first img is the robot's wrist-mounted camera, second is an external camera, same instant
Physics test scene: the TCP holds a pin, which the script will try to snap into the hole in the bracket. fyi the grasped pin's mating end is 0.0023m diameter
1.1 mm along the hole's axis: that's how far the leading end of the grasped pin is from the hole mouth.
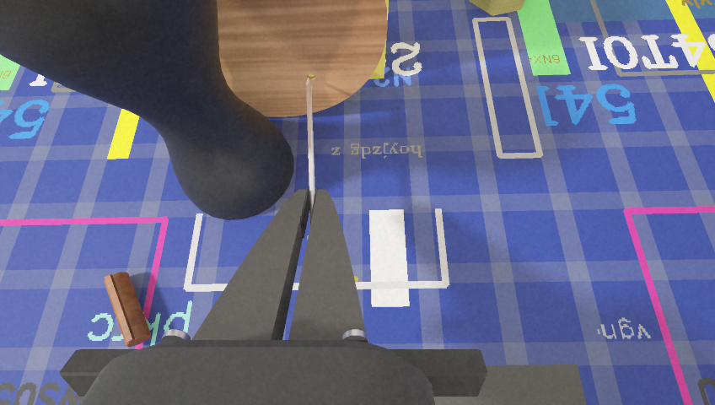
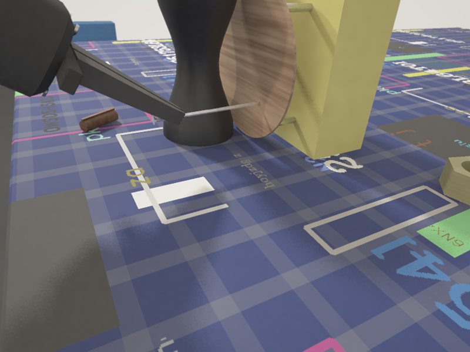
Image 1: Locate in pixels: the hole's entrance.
[311, 76]
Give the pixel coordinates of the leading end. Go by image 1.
[308, 77]
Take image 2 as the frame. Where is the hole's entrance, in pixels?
[259, 104]
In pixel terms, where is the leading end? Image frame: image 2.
[257, 103]
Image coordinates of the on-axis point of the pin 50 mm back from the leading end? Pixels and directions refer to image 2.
[193, 113]
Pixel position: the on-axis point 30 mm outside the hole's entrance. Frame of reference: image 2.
[221, 109]
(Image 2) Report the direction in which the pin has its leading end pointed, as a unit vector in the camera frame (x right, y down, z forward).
[0.85, -0.24, 0.47]
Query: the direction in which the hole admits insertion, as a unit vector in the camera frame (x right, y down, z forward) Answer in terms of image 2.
[0.88, -0.21, 0.41]
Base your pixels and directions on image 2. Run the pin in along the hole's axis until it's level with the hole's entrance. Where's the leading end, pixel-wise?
[258, 103]
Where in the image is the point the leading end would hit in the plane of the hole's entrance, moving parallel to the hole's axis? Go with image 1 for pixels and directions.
[308, 75]
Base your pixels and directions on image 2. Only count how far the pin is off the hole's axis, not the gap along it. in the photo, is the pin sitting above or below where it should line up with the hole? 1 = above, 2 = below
1
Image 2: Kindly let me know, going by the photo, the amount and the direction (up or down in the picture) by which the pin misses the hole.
Up, 1.0 mm
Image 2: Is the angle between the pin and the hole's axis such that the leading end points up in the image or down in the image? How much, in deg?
Up, 1.4 degrees
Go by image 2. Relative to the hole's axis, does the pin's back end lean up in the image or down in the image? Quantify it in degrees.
Down, 1.4 degrees
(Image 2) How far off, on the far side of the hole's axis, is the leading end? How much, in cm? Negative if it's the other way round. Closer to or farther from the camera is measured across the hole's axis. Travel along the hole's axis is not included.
0.08
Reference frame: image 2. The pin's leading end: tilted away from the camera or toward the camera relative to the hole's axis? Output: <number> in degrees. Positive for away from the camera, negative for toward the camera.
4.1
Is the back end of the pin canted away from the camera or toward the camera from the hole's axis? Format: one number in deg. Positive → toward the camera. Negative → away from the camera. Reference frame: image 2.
4.1
